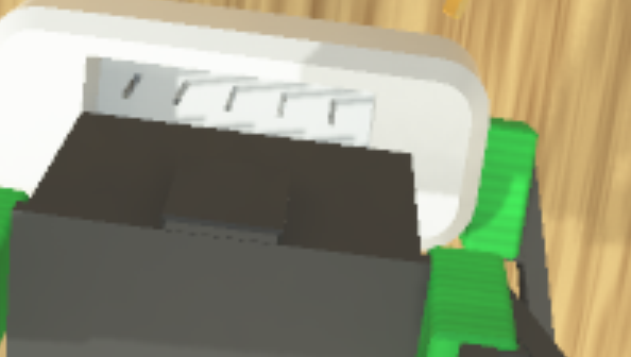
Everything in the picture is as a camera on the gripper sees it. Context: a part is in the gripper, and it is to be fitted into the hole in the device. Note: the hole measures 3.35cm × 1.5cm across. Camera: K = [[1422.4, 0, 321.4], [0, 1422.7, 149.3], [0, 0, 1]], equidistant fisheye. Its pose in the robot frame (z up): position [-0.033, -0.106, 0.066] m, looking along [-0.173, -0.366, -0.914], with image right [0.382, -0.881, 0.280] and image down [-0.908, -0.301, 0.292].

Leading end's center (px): [238, 198]
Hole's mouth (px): [223, 137]
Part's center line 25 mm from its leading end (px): [214, 307]
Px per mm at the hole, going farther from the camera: 8.4
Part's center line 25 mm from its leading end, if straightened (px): [212, 289]
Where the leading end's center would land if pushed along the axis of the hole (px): [254, 142]
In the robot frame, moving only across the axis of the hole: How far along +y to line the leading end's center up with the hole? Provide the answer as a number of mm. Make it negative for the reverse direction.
3
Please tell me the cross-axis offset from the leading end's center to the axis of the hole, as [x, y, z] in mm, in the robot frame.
[-0.7, 3.3, -1.1]
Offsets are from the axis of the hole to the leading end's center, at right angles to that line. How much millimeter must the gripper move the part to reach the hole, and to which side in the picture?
4 mm to the left
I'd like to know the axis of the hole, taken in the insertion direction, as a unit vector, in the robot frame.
[0.09, -0.30, -0.95]
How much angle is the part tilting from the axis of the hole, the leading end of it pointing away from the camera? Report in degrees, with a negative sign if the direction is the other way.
-3
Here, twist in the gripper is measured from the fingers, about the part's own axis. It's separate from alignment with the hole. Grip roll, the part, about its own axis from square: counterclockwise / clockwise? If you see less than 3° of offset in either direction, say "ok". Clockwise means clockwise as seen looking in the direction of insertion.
ok
